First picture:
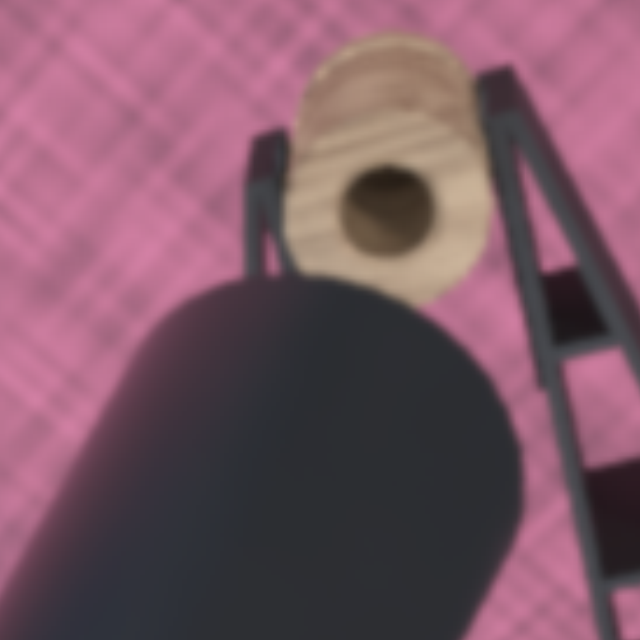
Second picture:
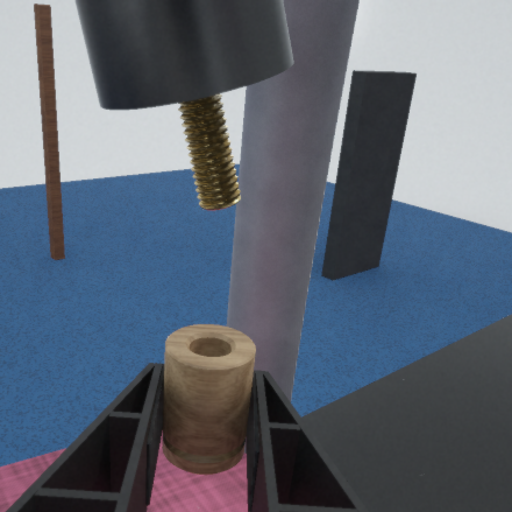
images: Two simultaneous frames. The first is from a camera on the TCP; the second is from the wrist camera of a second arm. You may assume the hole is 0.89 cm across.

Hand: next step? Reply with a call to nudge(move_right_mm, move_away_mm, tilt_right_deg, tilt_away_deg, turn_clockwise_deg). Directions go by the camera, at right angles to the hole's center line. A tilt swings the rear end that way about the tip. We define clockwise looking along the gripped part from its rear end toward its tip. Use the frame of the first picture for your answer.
nudge(0.0, -0.3, 14, -7, 0)
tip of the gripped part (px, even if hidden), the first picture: [384, 339]
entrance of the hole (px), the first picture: [387, 215]
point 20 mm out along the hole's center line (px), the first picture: [385, 292]
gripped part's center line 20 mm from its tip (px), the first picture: [316, 462]
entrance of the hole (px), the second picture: [210, 344]
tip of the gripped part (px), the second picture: [220, 202]
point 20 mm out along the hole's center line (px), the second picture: [217, 253]
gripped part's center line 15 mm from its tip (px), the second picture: [203, 118]
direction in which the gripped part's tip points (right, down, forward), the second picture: [0.19, 0.83, 0.53]
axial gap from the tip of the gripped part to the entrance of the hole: 29.9 mm
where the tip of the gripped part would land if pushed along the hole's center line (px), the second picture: [210, 344]
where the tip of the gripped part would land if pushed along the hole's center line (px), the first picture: [387, 218]
